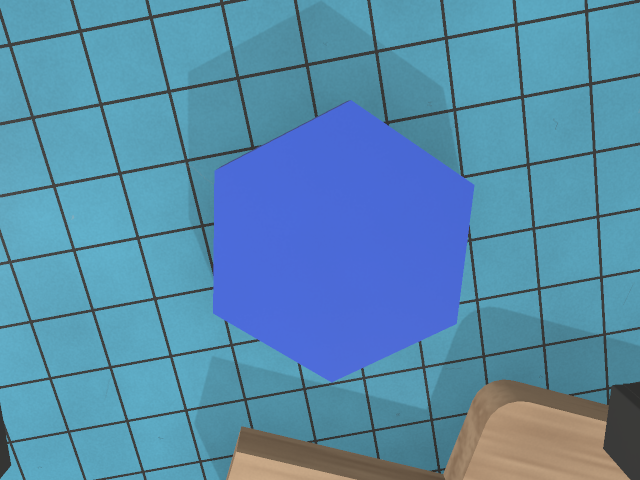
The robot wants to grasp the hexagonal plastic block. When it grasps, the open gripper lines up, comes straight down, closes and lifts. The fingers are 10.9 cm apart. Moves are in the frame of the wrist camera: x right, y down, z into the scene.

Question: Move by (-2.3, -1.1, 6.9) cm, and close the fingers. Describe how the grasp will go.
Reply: A finger hits the hexagonal plastic block on the way in.
